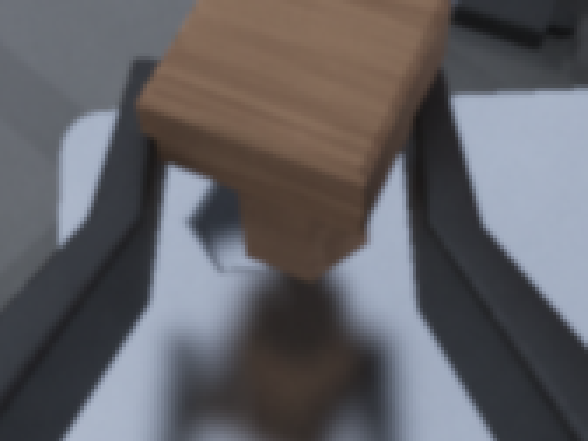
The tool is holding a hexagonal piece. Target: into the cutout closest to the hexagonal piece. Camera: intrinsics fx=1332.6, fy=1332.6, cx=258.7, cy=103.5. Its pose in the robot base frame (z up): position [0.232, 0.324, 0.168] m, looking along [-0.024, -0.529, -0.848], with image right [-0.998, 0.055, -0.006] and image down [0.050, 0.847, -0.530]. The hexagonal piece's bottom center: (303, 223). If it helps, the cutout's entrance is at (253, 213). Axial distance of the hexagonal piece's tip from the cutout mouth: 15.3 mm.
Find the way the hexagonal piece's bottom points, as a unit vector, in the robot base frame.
[-0.04, 0.04, -1.00]
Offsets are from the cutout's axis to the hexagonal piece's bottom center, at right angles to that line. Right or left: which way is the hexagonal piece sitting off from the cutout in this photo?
right
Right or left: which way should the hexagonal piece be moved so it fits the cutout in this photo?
left
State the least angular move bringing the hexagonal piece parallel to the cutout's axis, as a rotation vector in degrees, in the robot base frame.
[-2, -2, 0]
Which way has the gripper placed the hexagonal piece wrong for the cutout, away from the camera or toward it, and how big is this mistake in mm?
Toward the camera, 9.3 mm.
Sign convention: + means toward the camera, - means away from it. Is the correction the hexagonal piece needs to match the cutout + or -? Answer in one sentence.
The correction is -.
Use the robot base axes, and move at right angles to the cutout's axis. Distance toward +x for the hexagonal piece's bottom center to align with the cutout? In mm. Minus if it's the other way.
6.5
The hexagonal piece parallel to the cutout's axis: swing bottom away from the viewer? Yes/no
Yes
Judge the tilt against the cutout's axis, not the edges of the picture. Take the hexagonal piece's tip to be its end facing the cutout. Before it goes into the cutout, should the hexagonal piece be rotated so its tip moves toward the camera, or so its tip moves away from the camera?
It should be rotated so its tip moves away from the camera.
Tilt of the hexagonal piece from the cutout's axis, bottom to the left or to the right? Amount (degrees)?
Right, 2 degrees
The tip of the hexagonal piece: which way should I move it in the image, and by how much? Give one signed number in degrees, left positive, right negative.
2°
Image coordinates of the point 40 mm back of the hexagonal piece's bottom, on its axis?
(297, 52)
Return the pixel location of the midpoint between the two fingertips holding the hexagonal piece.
(286, 106)
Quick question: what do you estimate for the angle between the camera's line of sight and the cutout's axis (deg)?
27 degrees
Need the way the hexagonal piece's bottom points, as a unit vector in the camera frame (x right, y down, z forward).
[0.04, 0.56, 0.83]
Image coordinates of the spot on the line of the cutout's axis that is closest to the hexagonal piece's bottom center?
(252, 163)
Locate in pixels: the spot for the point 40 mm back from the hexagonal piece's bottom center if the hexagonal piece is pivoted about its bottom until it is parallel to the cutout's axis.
(311, 62)
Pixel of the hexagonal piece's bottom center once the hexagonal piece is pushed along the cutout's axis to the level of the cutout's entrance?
(301, 269)
